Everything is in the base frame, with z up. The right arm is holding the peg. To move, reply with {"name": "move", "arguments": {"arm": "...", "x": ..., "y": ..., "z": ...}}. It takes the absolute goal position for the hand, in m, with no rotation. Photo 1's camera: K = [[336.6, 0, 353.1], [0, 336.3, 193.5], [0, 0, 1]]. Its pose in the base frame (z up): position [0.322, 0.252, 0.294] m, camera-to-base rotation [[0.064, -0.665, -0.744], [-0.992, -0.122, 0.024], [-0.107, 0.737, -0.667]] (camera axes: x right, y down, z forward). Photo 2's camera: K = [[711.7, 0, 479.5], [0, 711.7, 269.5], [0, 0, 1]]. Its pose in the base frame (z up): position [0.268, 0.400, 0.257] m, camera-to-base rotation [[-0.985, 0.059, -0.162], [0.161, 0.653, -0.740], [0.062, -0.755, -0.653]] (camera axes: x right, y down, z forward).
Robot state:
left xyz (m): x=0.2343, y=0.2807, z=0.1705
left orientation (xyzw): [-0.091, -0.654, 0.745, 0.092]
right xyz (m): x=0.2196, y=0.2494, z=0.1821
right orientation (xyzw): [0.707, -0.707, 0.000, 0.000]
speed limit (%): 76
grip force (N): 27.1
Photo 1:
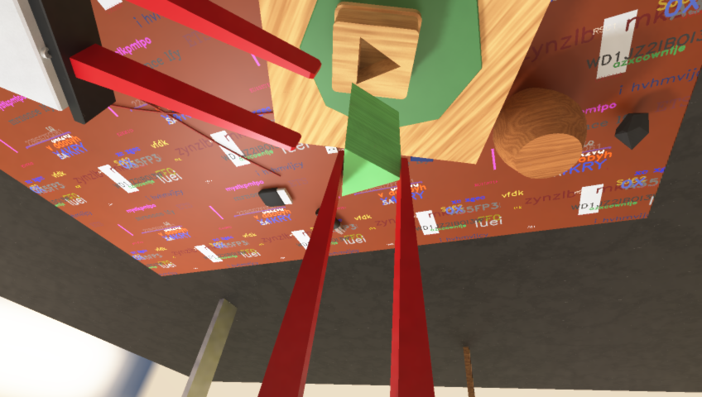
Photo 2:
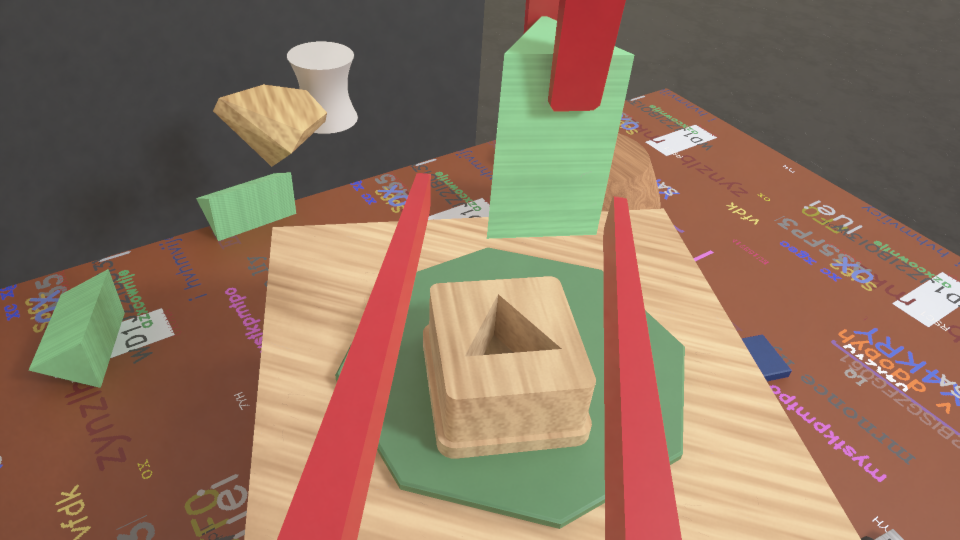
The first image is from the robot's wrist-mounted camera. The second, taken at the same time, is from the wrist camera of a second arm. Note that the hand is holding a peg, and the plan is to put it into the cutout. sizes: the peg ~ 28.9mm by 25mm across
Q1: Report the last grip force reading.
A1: 27.1 N
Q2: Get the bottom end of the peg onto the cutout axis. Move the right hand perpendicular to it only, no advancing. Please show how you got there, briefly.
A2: Now at x=0.2196, y=0.2494, z=0.1821
Move by x=0.0034, y=0.0003, z=0.0000
x: 0.2196 + 0.0034 = 0.2230
y: 0.2494 + 0.0003 = 0.2497
z: 0.1821 + 0.0000 = 0.1821
=> {"name": "move", "arguments": {"arm": "right", "x": 0.2230, "y": 0.2497, "z": 0.1821}}
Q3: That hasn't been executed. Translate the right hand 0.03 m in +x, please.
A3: {"name": "move", "arguments": {"arm": "right", "x": 0.2496, "y": 0.2494, "z": 0.1821}}
